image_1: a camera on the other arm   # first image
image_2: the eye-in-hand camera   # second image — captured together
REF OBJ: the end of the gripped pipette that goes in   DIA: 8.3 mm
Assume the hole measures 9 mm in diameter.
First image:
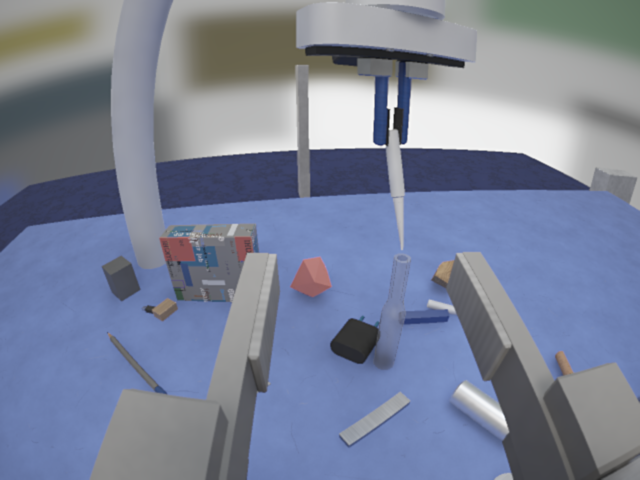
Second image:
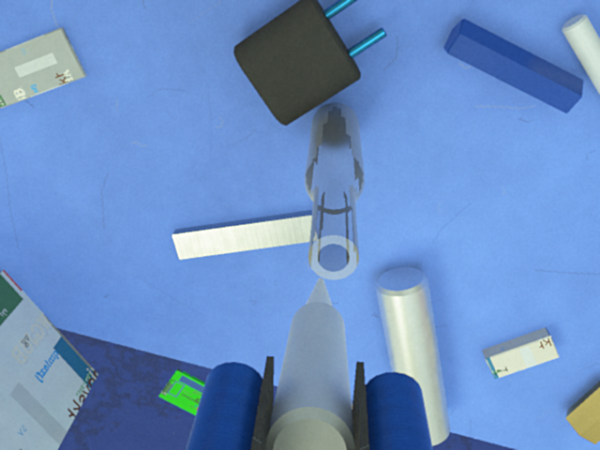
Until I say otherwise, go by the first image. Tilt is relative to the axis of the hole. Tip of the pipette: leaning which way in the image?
Right

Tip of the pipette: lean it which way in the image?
Left

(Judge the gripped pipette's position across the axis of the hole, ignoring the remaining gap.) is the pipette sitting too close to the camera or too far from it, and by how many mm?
too close to the camera, 3.5 mm

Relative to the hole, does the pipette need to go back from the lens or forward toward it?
Back from the lens, 3.5 mm.

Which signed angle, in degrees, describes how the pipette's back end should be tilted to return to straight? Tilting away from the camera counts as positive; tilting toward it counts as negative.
-14°

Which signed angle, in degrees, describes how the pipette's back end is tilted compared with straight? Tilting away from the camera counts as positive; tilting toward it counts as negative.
+14°

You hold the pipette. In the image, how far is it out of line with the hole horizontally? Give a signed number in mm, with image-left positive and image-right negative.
+1.3 mm

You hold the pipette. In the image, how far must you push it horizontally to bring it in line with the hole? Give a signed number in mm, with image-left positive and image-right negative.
-1.3 mm

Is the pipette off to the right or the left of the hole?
It's off to the left.
